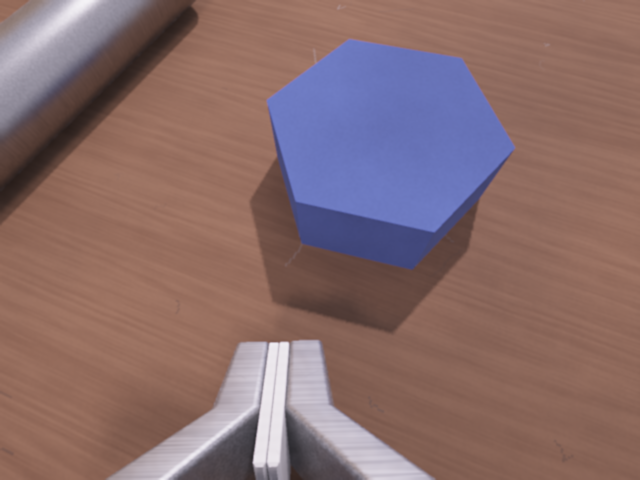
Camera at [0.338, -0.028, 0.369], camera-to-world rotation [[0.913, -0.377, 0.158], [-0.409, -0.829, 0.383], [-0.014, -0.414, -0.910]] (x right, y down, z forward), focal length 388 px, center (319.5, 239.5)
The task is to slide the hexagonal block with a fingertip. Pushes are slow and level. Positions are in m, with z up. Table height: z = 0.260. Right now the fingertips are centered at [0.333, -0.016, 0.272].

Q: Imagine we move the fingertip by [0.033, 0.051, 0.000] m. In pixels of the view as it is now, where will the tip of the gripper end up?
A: [321, 163]

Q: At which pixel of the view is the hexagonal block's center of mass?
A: [380, 152]

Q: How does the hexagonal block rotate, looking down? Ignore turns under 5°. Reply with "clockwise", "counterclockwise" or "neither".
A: clockwise

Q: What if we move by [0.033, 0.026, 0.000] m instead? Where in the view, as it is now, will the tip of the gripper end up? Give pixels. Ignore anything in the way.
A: [357, 232]

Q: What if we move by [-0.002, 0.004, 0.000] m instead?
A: [269, 361]

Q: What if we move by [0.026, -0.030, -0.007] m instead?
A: [436, 452]

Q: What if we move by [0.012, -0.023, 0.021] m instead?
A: [384, 461]

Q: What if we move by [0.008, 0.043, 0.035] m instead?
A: [223, 134]

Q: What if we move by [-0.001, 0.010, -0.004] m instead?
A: [268, 339]

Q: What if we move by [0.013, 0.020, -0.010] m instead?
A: [301, 290]
